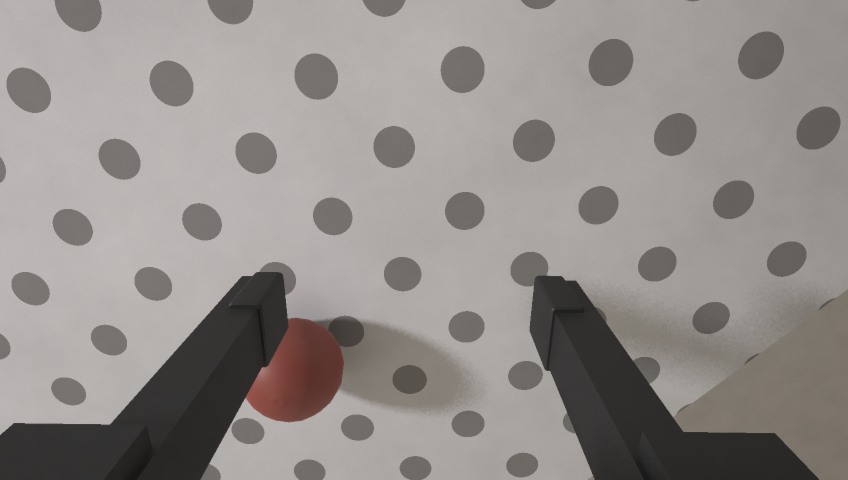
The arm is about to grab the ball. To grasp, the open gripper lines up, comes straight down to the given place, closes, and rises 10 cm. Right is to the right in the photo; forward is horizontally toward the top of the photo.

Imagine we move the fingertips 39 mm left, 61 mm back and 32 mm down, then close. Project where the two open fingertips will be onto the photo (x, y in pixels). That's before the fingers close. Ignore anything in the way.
(231, 394) and (411, 396)

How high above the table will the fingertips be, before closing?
28 mm

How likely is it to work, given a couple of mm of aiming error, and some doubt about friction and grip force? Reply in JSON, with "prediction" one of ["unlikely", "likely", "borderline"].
{"prediction": "borderline"}

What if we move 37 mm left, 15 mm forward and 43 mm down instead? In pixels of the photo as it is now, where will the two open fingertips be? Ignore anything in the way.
(216, 213) and (413, 215)

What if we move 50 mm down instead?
(320, 244) and (505, 246)
